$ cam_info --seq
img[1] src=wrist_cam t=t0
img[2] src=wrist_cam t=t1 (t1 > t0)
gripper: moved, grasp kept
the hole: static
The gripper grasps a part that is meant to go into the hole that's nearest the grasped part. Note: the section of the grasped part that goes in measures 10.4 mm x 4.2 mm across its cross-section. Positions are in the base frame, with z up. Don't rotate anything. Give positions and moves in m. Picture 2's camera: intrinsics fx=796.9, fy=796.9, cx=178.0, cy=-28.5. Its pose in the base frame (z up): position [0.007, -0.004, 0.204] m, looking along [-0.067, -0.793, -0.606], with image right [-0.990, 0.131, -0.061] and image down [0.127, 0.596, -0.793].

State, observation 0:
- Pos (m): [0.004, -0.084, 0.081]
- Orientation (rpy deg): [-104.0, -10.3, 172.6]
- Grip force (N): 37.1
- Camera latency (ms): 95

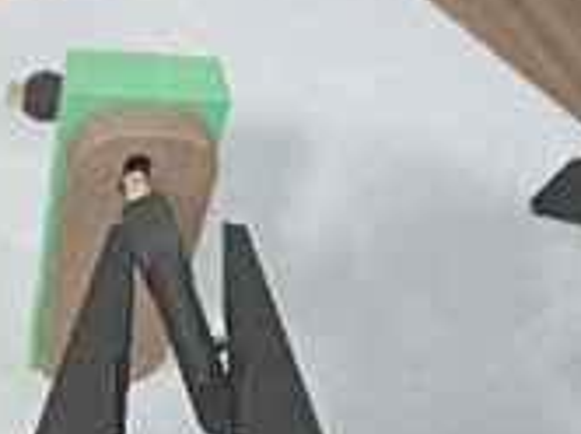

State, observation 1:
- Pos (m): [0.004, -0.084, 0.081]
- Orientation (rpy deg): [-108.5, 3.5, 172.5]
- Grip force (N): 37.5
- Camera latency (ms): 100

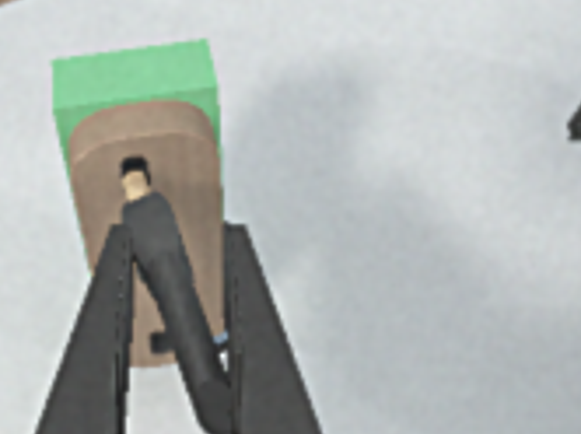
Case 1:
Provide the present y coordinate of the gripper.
-0.084

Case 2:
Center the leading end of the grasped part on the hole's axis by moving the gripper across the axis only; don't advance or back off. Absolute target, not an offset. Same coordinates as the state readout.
[0.004, -0.084, 0.081]
